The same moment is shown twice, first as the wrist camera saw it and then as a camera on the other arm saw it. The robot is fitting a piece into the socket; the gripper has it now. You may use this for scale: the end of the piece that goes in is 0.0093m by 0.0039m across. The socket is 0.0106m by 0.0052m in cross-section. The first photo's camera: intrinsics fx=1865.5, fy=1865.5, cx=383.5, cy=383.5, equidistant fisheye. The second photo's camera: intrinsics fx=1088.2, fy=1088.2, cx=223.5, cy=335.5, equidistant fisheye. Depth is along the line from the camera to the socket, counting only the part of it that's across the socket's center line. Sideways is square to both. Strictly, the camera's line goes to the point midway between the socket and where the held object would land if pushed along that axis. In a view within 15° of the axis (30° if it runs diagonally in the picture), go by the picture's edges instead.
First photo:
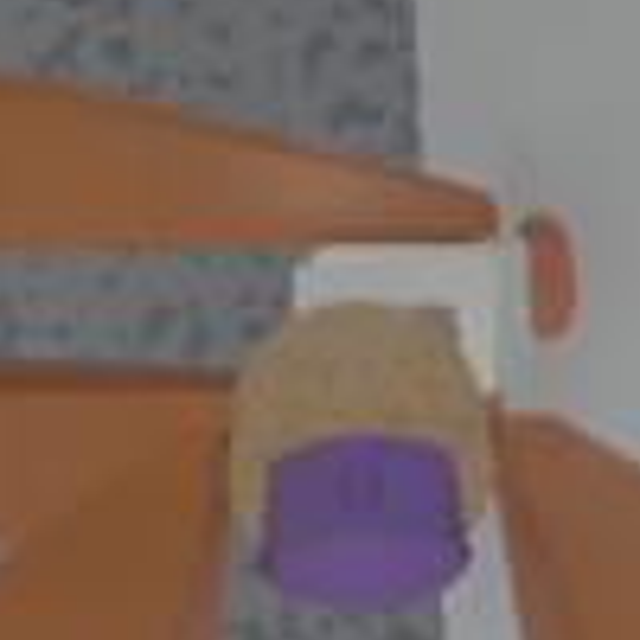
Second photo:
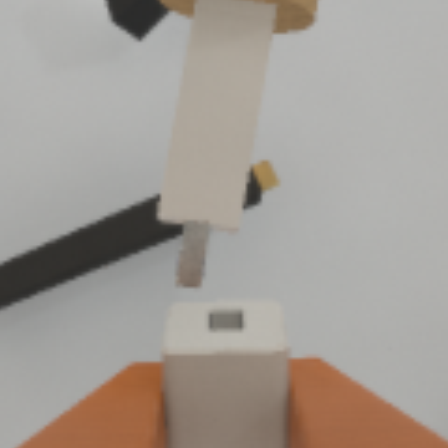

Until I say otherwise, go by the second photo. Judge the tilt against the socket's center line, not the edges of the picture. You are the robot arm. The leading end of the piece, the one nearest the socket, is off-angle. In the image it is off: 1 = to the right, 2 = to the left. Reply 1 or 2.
2
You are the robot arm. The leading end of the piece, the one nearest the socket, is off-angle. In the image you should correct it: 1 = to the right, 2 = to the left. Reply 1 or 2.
1
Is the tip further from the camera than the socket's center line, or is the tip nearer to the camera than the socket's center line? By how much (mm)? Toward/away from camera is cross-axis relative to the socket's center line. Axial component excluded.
6.2 mm nearer
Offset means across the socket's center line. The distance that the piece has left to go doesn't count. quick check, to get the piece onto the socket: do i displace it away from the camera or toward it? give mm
away from the camera, 6.2 mm
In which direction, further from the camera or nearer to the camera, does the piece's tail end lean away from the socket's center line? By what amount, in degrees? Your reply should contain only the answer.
17 deg further
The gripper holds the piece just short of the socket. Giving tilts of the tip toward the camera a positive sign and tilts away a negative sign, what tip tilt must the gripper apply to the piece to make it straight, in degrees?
-17°
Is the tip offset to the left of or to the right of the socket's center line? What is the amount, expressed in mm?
5.6 mm left
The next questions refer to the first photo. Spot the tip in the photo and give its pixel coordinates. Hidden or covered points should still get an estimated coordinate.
(350, 286)
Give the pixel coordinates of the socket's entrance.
(416, 324)
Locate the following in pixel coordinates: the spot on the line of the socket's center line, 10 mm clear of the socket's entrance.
(395, 335)
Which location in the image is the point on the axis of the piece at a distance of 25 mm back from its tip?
(354, 356)
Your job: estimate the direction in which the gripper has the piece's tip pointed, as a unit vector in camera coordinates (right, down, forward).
[-0.03, -0.35, 0.94]
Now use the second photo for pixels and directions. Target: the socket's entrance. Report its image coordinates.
(225, 319)
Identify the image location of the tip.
(187, 286)
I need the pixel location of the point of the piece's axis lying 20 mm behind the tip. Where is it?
(210, 153)
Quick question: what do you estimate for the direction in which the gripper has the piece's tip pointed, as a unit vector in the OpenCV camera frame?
[-0.17, 0.99, 0.03]
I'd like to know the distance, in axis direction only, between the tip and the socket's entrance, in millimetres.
7.2
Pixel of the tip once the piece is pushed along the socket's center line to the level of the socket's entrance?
(189, 333)
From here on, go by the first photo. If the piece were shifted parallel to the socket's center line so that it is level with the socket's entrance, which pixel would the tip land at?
(366, 280)
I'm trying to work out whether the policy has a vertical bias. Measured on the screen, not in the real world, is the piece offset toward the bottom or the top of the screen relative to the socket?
Top
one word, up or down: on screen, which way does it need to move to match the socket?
down
